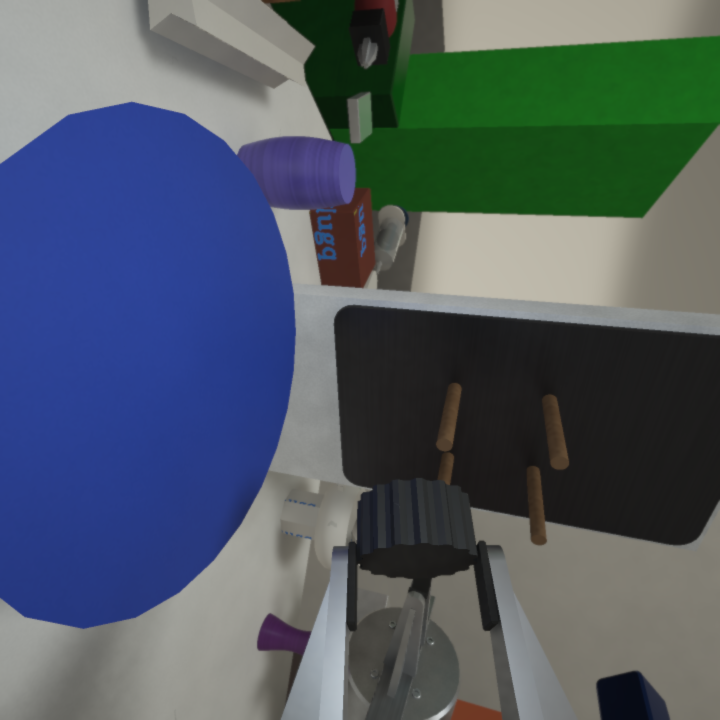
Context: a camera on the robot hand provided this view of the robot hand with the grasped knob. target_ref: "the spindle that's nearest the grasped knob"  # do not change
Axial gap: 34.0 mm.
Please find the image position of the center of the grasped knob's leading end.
[412, 502]
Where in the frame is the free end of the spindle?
[444, 444]
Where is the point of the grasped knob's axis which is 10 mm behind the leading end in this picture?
[415, 541]
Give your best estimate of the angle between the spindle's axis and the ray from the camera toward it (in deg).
39
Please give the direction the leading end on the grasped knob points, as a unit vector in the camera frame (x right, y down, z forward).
[0.00, -0.77, 0.64]
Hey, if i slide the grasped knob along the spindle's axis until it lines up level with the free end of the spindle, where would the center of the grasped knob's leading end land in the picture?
[430, 427]
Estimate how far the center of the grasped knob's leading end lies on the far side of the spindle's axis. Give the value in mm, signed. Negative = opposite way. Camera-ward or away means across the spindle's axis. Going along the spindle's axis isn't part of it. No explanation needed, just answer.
-5.8
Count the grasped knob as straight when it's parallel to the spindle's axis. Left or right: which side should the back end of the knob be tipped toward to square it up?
Left
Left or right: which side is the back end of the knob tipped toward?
Right
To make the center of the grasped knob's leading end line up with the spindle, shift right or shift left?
right
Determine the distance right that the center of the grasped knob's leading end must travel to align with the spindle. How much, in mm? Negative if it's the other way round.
5.5
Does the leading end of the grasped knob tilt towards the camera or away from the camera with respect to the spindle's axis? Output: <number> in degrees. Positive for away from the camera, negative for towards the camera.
-20
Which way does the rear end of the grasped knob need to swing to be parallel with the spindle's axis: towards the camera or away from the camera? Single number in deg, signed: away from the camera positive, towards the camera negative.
-20
